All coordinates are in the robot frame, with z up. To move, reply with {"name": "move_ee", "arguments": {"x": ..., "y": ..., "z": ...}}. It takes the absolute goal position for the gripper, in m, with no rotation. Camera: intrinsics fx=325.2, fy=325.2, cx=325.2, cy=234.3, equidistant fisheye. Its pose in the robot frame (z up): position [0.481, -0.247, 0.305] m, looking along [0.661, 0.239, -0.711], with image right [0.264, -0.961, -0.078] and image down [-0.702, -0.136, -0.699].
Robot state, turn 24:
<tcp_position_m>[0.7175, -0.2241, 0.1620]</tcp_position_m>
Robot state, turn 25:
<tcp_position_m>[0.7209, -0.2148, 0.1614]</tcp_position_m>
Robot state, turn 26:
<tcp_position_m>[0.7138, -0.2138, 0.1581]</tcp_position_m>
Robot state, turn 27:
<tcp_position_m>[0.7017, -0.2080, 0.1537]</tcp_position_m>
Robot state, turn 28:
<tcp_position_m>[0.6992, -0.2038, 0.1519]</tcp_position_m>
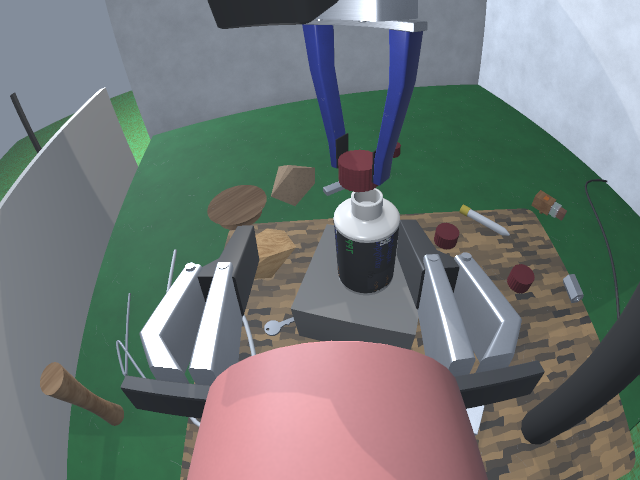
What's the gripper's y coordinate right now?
-0.2038 m
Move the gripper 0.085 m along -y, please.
{"name": "move_ee", "arguments": {"x": 0.6992, "y": -0.2888, "z": 0.1519}}
